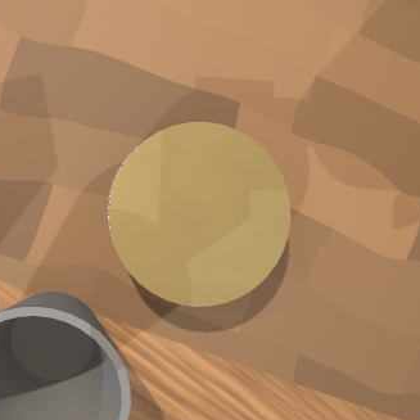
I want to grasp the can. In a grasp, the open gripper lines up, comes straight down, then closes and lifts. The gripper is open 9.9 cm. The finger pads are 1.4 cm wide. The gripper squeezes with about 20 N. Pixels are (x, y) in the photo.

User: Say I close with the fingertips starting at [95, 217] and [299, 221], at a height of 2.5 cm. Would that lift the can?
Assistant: Yes.
